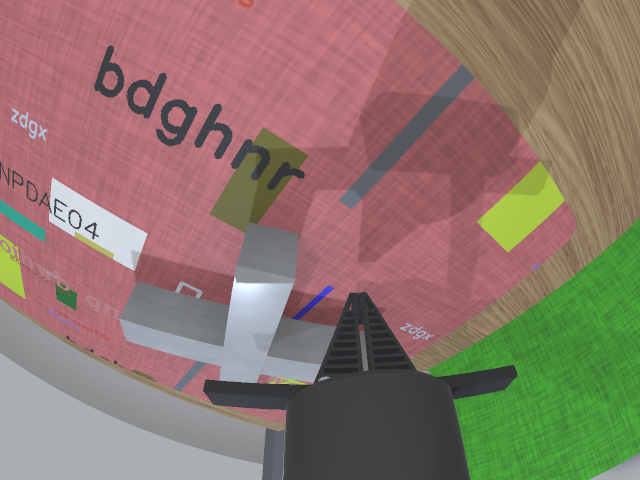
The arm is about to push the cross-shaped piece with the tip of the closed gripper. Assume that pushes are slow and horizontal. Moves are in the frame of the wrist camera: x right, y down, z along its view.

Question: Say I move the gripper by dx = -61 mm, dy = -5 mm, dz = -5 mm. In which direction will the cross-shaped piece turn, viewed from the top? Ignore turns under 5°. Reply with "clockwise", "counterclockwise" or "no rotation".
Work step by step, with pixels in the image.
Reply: The push goes from [357, 295] to [234, 285].
In the image, it goes mostly left.
The center of mass is at [246, 340].
The push's line passes above the center of mass.
Pushing left, above the center of mass, turns it counterclockwise.
Answer: counterclockwise

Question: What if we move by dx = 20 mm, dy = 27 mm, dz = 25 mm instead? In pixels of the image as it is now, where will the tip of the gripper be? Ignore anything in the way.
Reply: [384, 331]

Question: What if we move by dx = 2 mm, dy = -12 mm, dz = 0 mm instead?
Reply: [362, 272]

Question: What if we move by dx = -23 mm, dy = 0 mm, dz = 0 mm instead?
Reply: [311, 296]

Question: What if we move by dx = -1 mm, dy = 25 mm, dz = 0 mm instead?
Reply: [355, 343]

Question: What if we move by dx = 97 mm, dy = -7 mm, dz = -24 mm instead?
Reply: [547, 281]

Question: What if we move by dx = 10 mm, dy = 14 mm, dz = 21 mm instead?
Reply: [370, 313]
